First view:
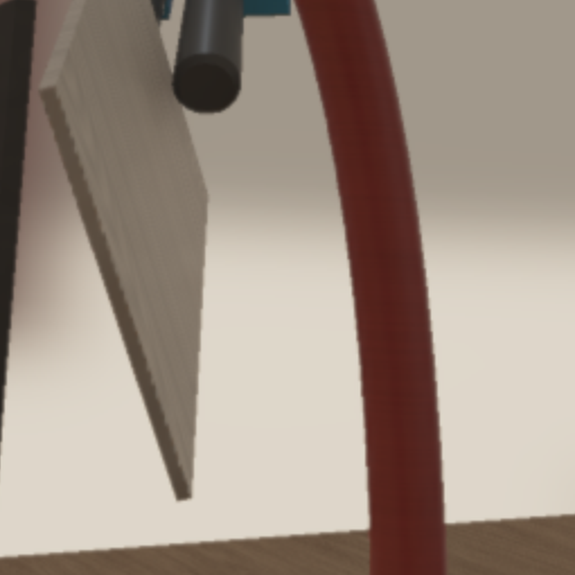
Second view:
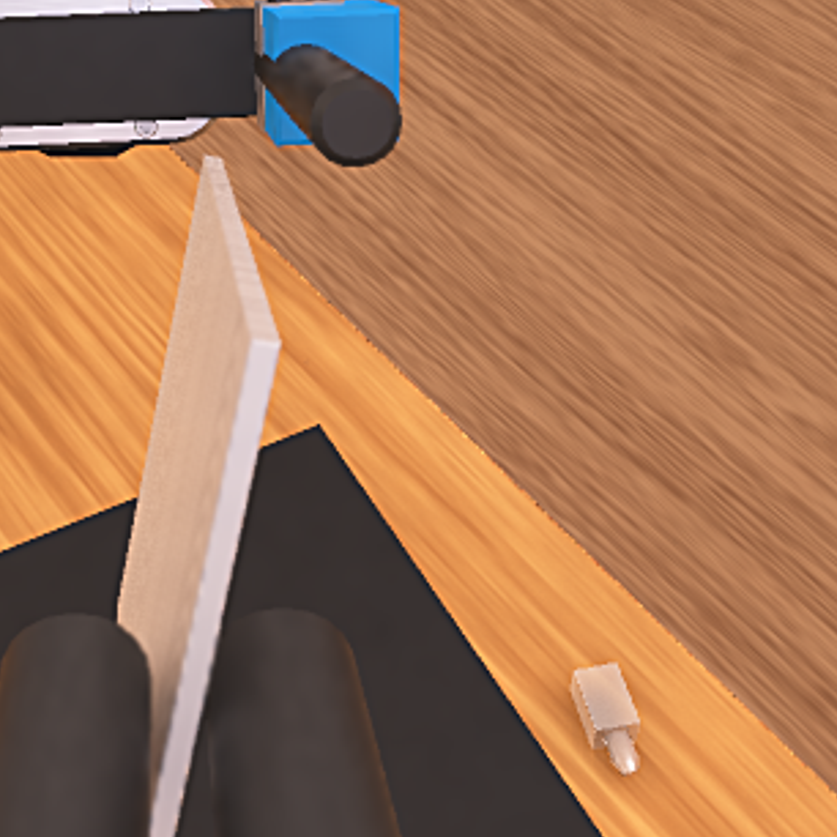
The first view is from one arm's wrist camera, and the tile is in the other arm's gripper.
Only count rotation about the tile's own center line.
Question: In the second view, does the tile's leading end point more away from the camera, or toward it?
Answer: away

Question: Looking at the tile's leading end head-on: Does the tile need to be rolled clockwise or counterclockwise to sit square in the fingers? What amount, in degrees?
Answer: clockwise, 12°

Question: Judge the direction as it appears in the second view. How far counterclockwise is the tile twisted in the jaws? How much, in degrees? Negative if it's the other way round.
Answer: -12

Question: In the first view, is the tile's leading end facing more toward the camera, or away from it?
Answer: toward

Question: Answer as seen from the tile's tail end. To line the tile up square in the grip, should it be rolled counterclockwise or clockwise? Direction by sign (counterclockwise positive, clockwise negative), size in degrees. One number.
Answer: +12

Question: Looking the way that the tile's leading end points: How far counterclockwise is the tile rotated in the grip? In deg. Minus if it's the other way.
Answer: -12
